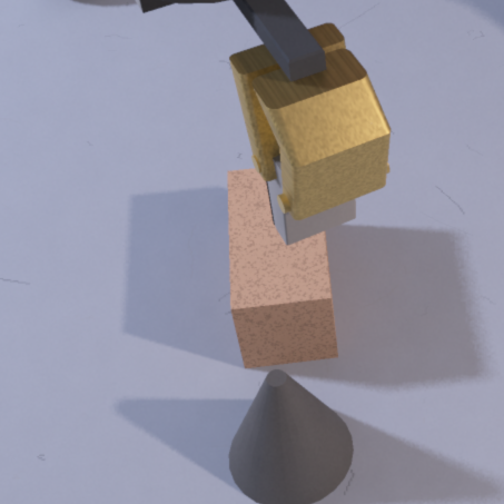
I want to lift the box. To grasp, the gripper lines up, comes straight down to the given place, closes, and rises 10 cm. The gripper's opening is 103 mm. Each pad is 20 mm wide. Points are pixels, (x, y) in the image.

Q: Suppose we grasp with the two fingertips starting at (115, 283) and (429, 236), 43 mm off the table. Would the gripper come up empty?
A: Yes.
